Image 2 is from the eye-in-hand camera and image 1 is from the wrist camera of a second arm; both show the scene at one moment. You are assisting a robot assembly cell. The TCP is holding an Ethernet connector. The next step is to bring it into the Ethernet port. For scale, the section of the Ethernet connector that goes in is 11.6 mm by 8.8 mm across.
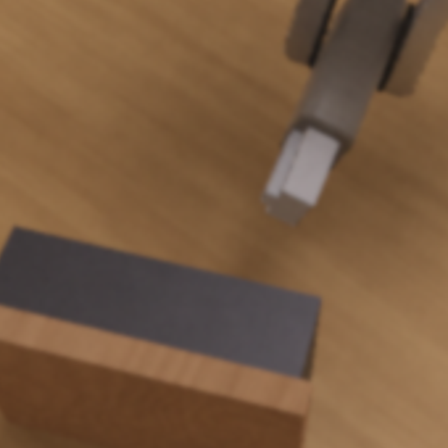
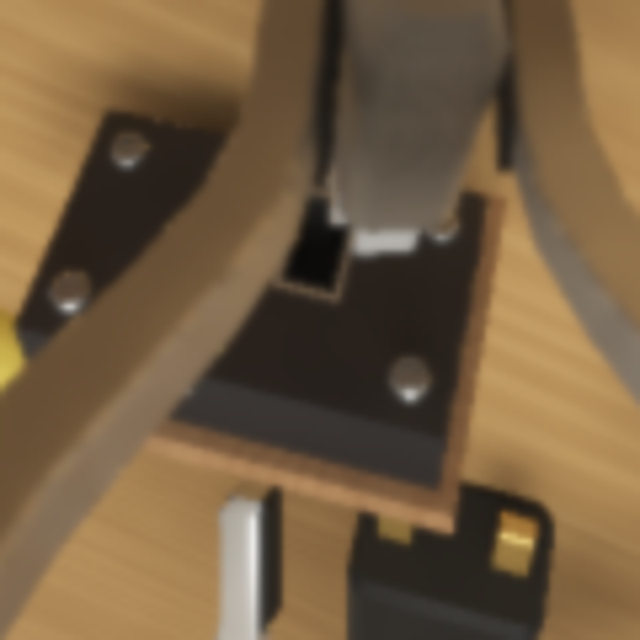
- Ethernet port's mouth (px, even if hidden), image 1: (209, 323)
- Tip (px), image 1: (288, 209)
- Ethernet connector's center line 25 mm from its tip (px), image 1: (331, 107)
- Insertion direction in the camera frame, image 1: [-0.25, 0.85, -0.46]
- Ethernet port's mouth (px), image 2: (319, 241)
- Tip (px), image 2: (378, 199)
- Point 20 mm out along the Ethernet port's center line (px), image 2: (317, 160)
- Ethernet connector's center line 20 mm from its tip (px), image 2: (395, 126)
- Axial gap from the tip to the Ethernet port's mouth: 25 mm
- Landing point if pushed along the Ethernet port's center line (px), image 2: (375, 300)
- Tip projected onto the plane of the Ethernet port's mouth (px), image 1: (254, 319)
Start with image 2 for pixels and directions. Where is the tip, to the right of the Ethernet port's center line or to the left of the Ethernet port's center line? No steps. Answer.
Right
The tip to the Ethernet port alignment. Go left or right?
Left
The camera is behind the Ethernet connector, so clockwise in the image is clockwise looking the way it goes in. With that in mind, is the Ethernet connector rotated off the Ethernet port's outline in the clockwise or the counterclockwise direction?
It's rotated off in the counterclockwise direction.
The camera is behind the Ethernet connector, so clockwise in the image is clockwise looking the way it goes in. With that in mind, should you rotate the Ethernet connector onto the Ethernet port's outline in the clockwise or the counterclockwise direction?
Rotate it in the clockwise direction.
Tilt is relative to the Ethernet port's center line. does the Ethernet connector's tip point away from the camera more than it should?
yes
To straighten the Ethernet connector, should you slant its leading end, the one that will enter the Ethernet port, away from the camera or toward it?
toward
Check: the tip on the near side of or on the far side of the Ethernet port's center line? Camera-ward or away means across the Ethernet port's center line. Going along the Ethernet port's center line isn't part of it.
Near side
